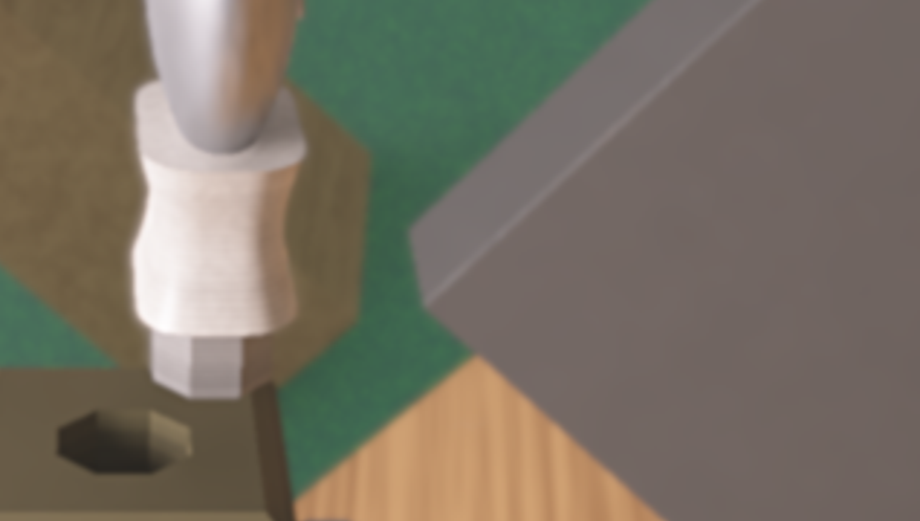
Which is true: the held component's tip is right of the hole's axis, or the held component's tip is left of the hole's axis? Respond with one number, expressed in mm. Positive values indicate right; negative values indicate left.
6.0

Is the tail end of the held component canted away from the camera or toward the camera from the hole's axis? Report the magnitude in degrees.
toward, 4°

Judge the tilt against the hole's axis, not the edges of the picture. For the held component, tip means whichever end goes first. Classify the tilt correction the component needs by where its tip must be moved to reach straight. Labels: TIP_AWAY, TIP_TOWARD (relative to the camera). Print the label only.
TIP_TOWARD

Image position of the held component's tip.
[211, 368]

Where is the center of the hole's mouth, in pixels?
[123, 441]

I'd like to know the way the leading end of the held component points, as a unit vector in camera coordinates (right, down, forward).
[0.00, 0.88, 0.47]

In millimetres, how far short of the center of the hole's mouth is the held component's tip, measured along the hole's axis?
5.8 mm

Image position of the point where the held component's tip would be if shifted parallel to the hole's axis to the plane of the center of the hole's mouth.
[209, 443]
